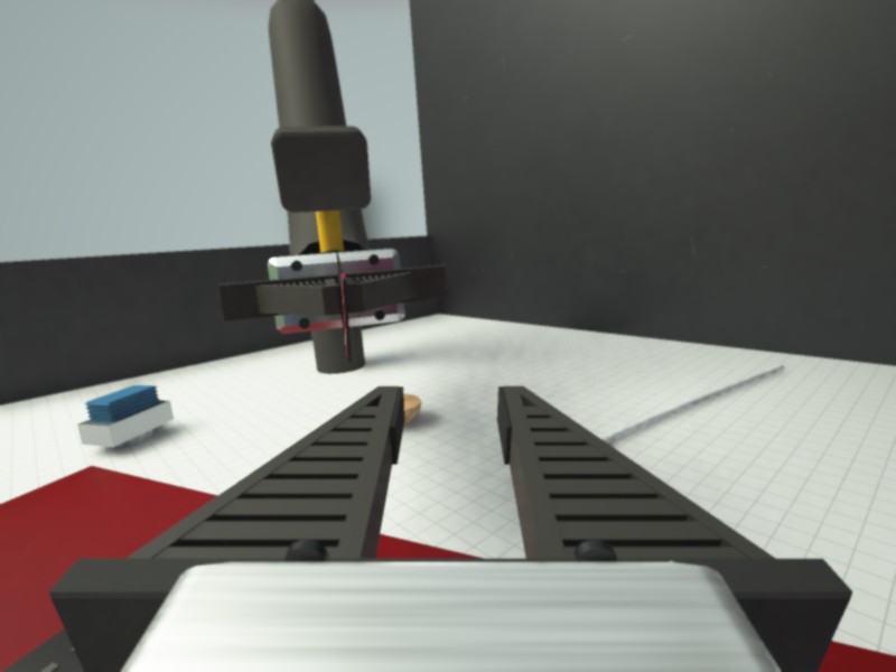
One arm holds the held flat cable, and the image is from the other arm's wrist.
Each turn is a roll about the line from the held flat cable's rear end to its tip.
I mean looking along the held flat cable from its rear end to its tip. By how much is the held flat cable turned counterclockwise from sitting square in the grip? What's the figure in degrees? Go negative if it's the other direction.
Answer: 3
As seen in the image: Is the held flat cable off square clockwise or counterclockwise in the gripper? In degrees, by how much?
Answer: Clockwise, 3°
